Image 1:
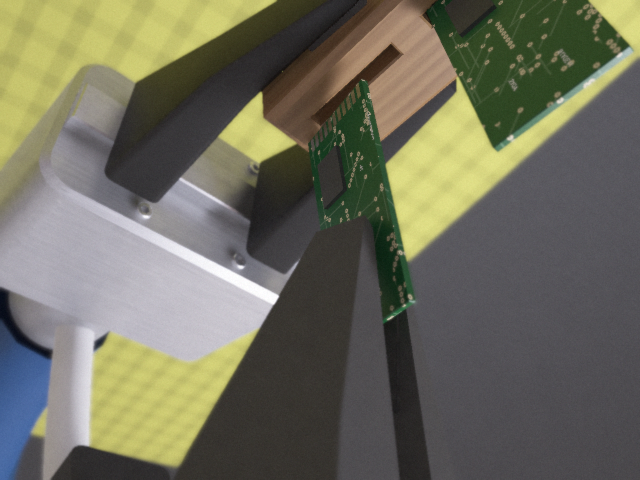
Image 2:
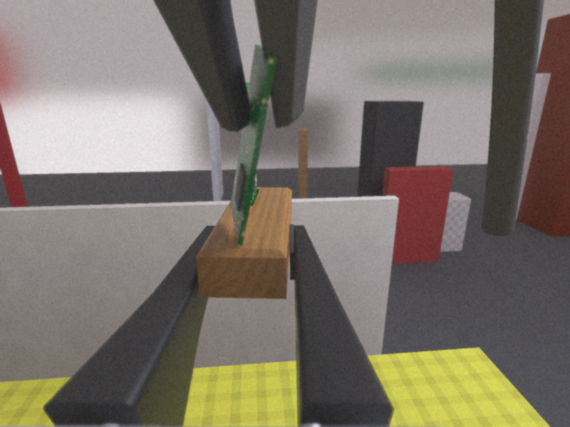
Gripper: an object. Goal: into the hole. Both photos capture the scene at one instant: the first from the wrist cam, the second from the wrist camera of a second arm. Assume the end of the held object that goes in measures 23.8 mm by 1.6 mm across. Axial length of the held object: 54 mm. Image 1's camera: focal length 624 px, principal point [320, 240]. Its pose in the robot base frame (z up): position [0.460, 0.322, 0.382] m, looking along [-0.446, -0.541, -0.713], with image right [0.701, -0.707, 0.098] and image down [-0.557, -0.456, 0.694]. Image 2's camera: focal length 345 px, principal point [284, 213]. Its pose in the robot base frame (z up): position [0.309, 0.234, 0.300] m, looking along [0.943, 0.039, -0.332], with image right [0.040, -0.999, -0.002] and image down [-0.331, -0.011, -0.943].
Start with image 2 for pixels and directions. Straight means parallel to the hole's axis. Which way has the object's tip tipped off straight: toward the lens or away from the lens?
Away from the lens, by 12°.
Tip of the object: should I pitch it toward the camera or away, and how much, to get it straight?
Toward, 12°
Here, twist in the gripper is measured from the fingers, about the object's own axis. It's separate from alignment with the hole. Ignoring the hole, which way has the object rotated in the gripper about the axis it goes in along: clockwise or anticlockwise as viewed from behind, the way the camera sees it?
anticlockwise
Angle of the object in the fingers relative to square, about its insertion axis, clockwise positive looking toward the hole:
-31°
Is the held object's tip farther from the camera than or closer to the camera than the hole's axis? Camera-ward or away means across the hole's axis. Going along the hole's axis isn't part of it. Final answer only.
closer
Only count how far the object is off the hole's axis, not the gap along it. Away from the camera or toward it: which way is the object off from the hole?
toward
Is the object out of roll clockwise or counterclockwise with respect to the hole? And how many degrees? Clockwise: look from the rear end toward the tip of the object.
counterclockwise, 16°
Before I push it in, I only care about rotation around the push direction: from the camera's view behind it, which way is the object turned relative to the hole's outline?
Counterclockwise
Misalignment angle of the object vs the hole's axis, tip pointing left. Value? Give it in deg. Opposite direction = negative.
10
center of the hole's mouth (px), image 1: [354, 87]
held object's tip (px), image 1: [335, 113]
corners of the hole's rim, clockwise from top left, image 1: [310, 119], [391, 44], [401, 54], [320, 126]
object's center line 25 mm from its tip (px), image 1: [351, 202]
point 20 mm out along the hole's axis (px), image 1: [366, 138]
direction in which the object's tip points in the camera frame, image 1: [-0.13, -0.86, 0.49]
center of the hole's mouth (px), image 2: [239, 225]
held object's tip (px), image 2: [236, 224]
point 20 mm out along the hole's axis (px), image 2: [236, 169]
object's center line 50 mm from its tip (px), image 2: [262, 65]
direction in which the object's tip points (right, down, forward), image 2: [-0.21, 0.85, 0.49]
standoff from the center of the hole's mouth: 2.7 mm
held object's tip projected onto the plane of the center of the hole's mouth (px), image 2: [236, 232]
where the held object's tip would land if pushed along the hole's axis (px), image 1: [334, 107]
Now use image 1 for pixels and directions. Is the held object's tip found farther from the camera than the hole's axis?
yes
